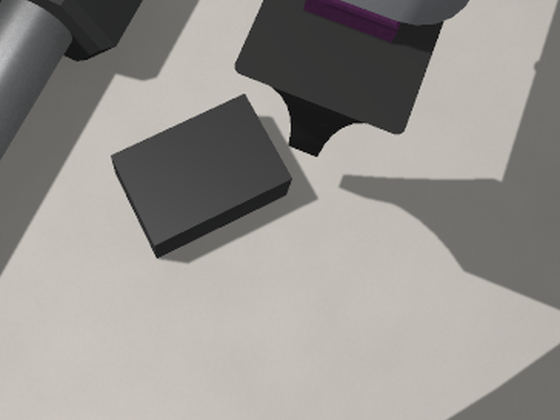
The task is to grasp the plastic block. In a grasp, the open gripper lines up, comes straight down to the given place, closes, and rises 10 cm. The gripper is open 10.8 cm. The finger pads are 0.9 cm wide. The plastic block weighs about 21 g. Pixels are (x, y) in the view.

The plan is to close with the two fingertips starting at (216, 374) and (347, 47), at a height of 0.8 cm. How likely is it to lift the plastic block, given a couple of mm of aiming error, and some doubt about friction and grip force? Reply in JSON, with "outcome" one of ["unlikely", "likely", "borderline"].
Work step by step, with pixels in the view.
Way in: clear.
The fingers overlap it by 1.0 cm from their tips.
They only catch its edge, so the first finger pushes it aside.
Answer: {"outcome": "unlikely"}
